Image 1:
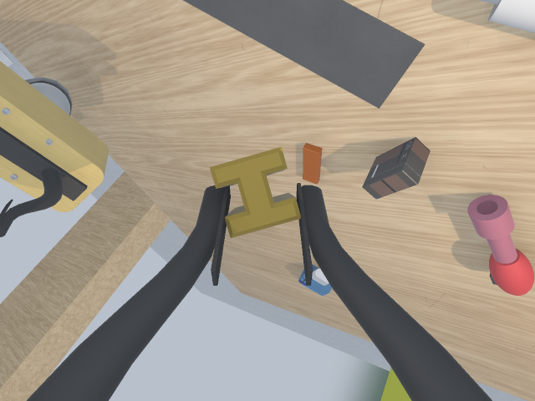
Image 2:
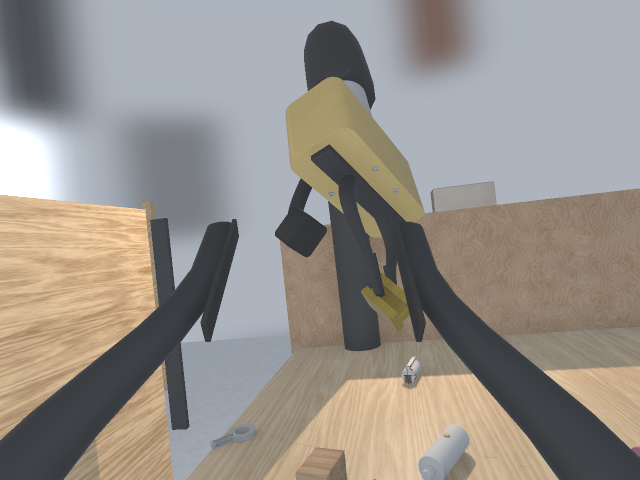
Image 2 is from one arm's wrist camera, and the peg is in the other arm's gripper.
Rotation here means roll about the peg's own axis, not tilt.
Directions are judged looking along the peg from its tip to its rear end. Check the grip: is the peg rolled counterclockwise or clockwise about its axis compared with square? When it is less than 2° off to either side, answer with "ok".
clockwise
